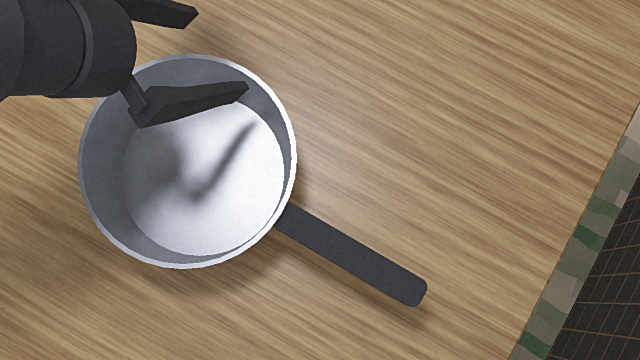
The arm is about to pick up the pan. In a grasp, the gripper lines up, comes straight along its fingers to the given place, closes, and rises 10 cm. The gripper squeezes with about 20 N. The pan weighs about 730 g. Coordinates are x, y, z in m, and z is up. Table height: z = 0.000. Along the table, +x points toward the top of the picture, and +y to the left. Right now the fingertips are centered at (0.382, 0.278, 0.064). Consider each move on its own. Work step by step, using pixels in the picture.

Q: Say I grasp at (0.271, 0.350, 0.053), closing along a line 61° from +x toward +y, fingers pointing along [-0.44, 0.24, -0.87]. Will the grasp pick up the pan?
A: Open fingertips: (81, 180) and (153, 220)
Their height above the table: 0.053 m
Way in: a finger hits the pan at (84, 152).
Answer: No.

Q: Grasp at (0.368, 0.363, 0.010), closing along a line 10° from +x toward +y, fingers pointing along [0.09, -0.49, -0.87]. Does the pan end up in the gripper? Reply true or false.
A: Open fingertips: (116, 57) and (126, 129)
Their height above the table: 0.010 m
Way in: a finger hits the pan at (101, 129).
Answer: false
